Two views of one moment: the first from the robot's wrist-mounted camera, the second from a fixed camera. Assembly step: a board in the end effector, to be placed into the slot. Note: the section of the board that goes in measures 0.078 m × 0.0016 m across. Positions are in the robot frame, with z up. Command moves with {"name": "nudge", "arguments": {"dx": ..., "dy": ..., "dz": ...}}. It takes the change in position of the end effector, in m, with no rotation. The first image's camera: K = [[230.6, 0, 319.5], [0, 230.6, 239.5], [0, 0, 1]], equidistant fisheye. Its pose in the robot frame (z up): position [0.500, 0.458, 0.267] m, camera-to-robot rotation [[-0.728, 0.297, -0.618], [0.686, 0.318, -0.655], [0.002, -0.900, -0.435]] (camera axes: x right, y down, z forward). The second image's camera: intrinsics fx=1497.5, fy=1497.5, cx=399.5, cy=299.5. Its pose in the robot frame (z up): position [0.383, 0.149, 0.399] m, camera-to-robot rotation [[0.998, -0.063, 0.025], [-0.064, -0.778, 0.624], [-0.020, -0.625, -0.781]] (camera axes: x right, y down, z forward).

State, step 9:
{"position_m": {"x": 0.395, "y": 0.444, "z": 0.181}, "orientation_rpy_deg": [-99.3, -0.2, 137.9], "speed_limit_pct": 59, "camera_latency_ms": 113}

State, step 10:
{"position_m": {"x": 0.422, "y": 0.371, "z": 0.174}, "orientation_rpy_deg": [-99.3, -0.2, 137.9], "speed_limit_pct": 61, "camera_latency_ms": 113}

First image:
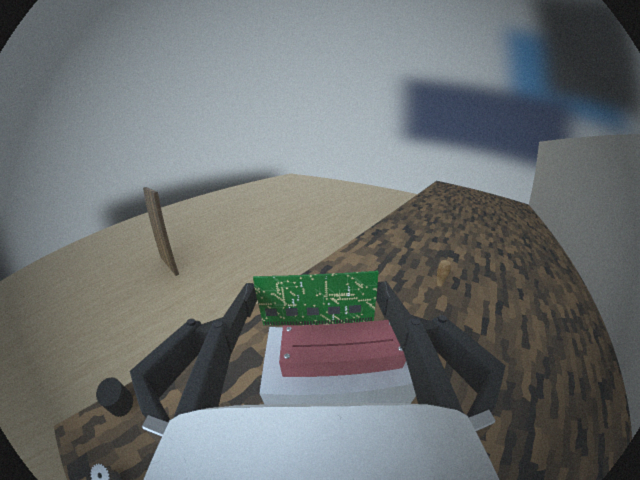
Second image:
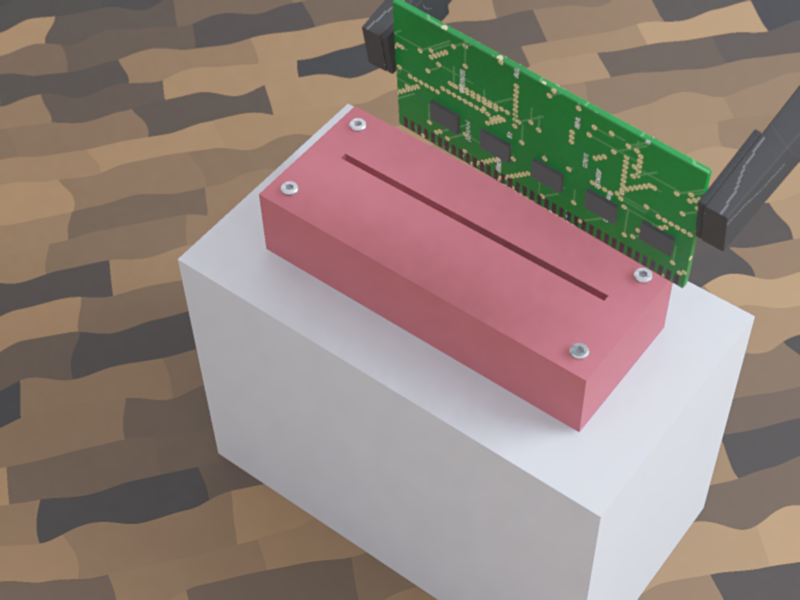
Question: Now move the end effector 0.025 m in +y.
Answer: {"name": "nudge", "arguments": {"dx": 0.000, "dy": 0.025, "dz": 0.000}}
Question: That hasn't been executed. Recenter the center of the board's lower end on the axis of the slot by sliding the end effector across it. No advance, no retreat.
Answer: {"name": "nudge", "arguments": {"dx": -0.014, "dy": 0.014, "dz": 0.000}}
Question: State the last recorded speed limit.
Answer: 61%
